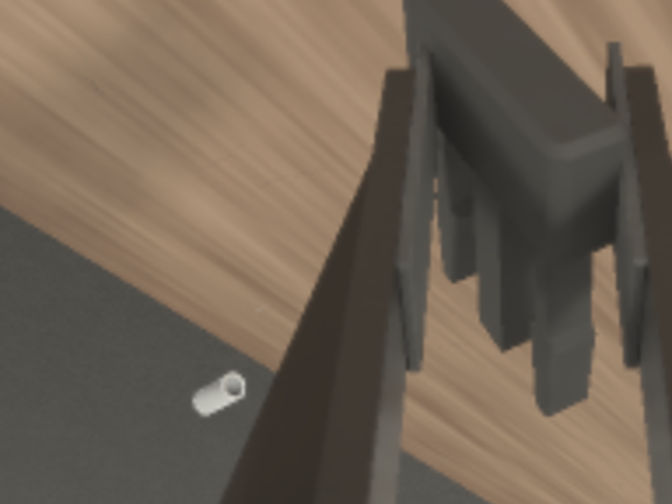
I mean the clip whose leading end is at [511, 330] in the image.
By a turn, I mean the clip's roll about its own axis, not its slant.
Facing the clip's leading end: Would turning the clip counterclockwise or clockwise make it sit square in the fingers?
counterclockwise

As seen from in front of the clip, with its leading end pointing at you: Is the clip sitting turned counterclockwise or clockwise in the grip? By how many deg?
clockwise, 29 degrees

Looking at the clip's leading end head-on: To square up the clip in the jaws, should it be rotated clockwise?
no
